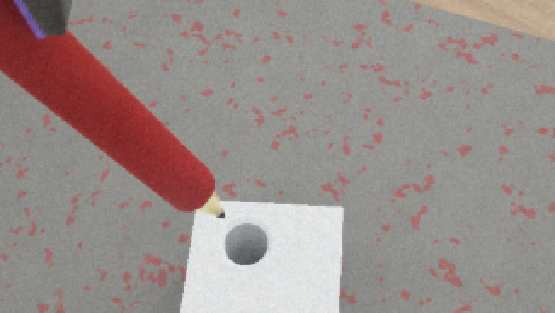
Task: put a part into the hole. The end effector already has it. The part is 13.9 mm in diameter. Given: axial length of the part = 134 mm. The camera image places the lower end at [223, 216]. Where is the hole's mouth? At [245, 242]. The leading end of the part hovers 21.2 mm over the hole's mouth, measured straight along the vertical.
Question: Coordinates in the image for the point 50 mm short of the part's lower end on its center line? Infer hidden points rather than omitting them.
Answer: [151, 152]

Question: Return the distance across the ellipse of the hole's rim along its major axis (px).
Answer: 45 px

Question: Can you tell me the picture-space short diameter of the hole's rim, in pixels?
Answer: 42 px

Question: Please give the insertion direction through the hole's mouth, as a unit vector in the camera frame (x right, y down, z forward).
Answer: [0.03, 0.52, 0.85]

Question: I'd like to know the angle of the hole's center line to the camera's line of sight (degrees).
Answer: 21°

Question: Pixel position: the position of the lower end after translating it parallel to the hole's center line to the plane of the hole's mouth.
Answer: [231, 241]

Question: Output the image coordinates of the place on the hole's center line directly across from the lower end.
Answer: [238, 217]

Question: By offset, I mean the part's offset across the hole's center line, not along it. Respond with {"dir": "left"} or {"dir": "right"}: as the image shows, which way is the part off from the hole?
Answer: {"dir": "left"}

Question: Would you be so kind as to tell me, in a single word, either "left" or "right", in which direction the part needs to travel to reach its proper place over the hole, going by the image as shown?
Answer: right

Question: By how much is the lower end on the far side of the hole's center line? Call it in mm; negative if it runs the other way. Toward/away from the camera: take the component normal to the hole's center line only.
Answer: 1.8

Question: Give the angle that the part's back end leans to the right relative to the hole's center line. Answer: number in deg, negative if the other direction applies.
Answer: -14
